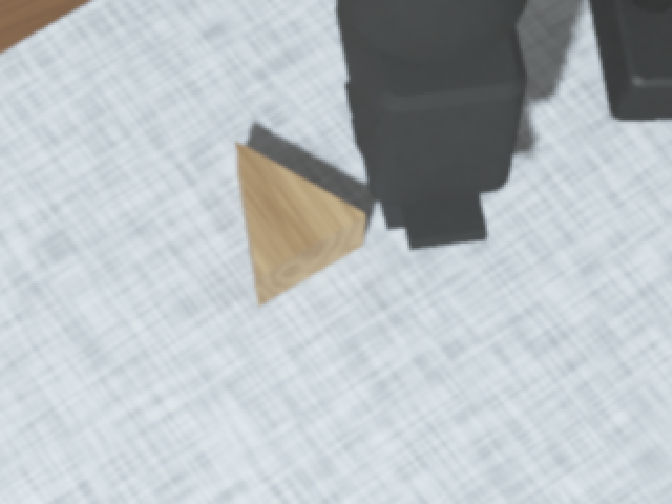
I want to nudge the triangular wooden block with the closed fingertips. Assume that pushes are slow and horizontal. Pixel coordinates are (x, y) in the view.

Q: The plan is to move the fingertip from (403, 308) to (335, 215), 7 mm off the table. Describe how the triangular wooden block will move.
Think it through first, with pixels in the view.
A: In the view, it goes mostly up.
The center of mass is at (285, 226). Projected to the push's height, it's at (285, 232).
The push's line passes right of the center of mass.
Pushing up, right of the center of mass, turns it counterclockwise.
Answer: It slides, and turns counterclockwise by about 40° (seen from above).
